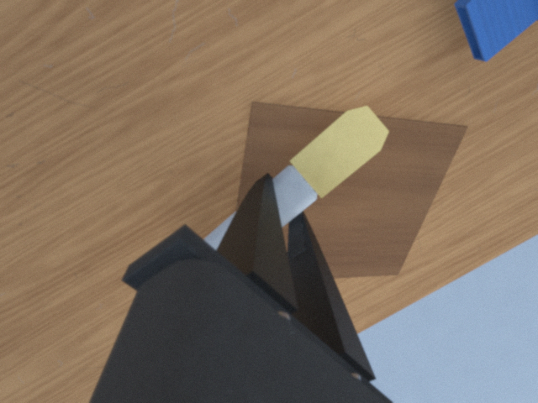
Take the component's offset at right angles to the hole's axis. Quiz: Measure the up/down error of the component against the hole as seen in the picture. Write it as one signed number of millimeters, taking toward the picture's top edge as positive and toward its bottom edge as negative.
-1.9 mm

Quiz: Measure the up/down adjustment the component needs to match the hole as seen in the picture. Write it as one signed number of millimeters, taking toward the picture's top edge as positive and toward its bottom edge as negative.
+1.9 mm

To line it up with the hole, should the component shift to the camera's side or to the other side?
the camera's side

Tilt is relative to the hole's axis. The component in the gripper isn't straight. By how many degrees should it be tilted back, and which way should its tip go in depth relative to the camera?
4°, tip away from the camera
